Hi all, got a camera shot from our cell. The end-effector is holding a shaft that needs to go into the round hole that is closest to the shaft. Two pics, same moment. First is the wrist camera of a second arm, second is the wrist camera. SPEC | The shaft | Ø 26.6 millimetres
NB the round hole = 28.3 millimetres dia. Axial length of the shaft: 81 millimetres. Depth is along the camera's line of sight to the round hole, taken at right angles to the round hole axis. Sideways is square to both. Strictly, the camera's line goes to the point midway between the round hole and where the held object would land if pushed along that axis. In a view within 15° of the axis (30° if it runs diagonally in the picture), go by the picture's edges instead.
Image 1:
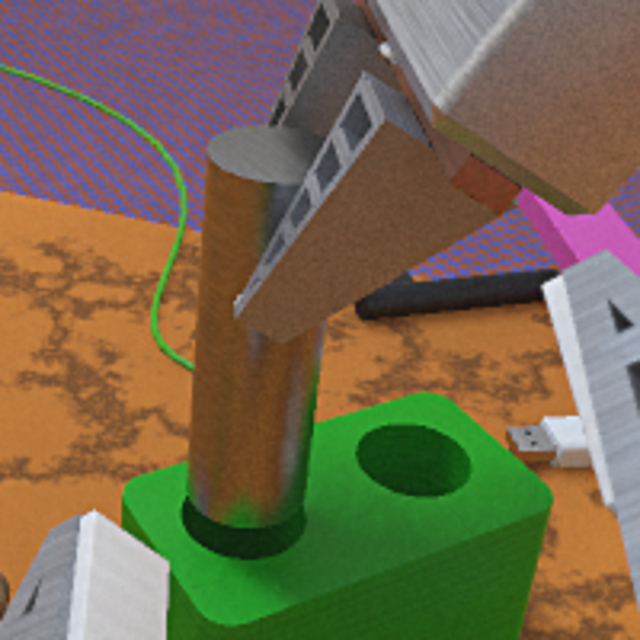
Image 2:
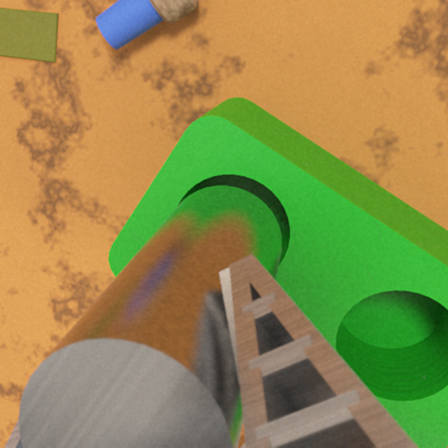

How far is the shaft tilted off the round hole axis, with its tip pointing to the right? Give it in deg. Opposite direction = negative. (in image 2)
0
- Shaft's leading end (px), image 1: [246, 487]
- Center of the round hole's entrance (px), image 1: [243, 514]
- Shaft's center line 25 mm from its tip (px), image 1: [254, 394]
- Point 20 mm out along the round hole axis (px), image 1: [250, 443]
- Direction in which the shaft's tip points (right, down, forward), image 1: [-0.08, 0.88, 0.46]
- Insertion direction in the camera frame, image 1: [-0.08, 0.88, 0.46]
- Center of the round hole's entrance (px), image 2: [230, 231]
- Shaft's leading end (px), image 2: [223, 241]
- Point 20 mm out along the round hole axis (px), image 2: [217, 257]
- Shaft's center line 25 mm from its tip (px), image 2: [204, 279]
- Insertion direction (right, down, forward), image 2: [0.29, -0.25, 0.92]
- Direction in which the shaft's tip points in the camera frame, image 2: [0.29, -0.25, 0.92]
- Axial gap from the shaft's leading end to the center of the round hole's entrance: 0.0083 m
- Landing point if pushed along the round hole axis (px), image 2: [228, 231]
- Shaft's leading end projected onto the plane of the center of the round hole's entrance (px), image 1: [243, 516]
